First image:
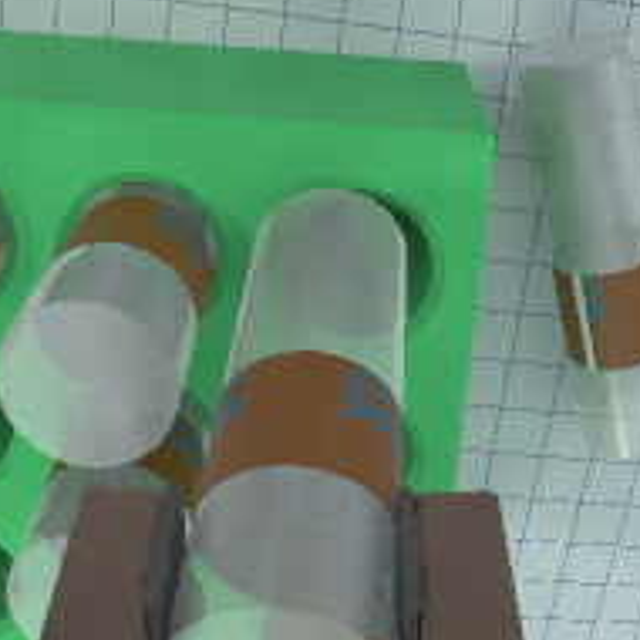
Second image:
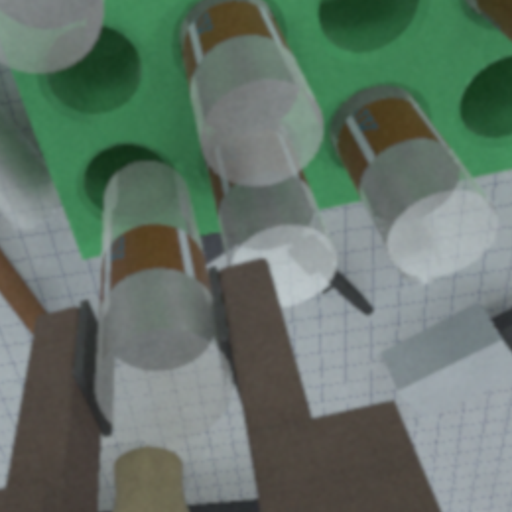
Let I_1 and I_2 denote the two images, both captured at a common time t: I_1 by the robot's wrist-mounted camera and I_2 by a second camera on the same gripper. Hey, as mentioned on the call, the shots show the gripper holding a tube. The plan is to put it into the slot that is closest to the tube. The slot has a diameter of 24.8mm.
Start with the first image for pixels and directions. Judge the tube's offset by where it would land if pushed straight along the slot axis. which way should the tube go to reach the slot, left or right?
right
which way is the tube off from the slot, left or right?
left
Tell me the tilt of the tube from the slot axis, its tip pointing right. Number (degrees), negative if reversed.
3
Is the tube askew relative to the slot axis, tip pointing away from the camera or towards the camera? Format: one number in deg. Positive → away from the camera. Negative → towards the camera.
-12
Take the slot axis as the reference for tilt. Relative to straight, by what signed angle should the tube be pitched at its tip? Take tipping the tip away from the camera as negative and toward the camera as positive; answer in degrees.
-12°
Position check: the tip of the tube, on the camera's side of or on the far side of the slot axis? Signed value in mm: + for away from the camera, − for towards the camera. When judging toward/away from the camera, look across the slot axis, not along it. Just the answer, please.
-5.0
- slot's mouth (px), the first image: (357, 273)
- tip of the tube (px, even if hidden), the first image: (330, 250)
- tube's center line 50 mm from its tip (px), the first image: (304, 463)
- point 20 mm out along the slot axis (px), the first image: (358, 323)
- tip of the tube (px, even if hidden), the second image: (147, 200)
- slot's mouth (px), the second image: (127, 185)
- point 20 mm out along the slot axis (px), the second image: (128, 228)
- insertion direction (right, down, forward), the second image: [-0.04, -0.58, 0.81]
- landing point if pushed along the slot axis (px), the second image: (146, 195)
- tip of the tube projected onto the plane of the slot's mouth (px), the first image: (330, 245)
